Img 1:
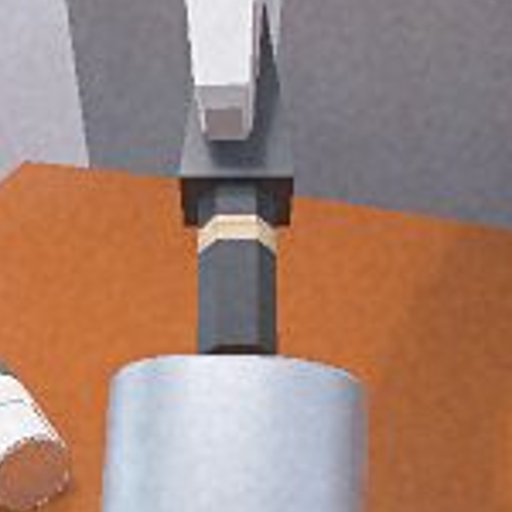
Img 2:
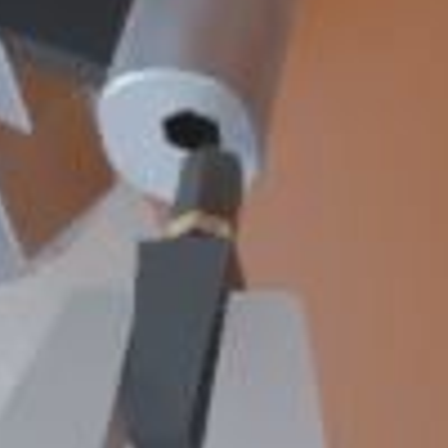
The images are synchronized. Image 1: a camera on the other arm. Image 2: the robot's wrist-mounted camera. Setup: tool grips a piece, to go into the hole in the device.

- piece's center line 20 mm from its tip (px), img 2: (188, 311)
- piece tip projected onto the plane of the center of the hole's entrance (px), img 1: (235, 402)
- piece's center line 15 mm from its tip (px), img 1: (236, 202)
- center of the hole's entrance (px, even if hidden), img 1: (219, 392)
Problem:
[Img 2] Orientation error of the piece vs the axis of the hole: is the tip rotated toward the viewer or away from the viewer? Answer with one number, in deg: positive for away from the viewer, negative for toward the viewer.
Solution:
4
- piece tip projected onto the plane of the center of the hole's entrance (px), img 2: (220, 140)
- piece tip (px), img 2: (214, 167)
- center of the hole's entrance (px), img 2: (191, 132)
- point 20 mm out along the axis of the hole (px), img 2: (152, 277)
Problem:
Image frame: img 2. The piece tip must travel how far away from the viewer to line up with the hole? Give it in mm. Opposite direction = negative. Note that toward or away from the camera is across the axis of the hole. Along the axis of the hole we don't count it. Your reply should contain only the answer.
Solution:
-0.1
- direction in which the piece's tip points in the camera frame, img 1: [0.01, 0.95, -0.32]
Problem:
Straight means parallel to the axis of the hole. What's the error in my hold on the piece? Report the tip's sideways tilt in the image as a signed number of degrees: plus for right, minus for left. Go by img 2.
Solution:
-2°
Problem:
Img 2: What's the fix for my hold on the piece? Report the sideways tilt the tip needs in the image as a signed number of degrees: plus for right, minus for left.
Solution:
2°
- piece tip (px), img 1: (237, 357)
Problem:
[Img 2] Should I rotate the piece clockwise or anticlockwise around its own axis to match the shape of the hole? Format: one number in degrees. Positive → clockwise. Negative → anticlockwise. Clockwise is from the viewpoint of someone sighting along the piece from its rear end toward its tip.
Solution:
4
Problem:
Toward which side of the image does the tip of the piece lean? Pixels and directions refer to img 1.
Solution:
Right
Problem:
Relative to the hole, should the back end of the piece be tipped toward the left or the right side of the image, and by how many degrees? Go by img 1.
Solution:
Toward the right side, 3 degrees
